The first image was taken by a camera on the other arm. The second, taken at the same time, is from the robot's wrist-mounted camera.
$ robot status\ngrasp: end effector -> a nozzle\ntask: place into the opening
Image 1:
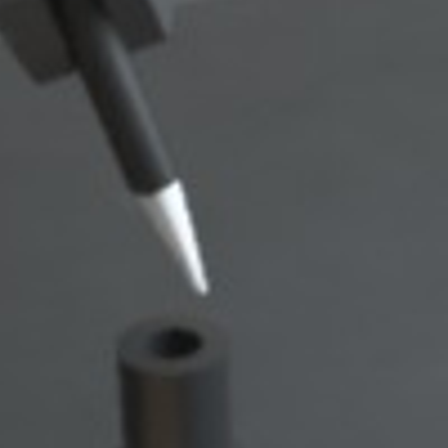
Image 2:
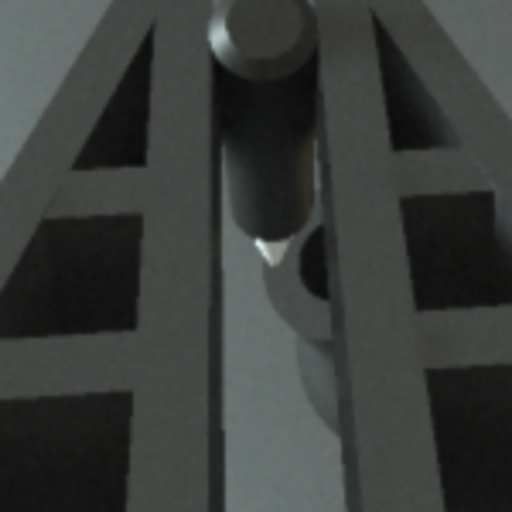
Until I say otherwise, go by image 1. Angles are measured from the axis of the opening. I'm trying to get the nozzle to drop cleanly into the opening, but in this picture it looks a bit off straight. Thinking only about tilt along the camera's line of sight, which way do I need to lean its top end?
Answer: Toward the camera
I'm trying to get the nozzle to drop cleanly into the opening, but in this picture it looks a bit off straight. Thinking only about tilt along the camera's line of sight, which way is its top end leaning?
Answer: Away from the camera
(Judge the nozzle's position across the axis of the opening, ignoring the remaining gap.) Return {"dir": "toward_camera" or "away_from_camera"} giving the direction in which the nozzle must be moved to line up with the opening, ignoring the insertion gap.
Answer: {"dir": "toward_camera"}
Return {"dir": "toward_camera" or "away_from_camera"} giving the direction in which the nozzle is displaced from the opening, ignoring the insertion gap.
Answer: {"dir": "away_from_camera"}
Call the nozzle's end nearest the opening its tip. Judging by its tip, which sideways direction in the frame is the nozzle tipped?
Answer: Right
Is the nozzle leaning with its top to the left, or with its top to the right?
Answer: Top to the left
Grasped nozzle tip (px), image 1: x=201, y=291
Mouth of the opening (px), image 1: x=173, y=343
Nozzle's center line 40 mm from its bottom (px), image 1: x=78, y=2
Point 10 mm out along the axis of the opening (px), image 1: x=169, y=275
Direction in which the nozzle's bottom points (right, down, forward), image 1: [0.30, 0.84, 0.45]
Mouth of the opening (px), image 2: x=338, y=259
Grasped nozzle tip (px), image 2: x=274, y=259
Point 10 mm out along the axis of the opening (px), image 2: x=303, y=219
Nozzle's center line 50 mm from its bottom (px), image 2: x=263, y=27
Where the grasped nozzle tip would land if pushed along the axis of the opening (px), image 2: x=298, y=283
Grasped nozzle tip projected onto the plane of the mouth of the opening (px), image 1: x=203, y=335
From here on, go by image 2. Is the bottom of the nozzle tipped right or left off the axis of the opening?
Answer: Left
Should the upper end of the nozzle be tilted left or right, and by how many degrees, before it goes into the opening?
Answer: Left, 18.9 degrees
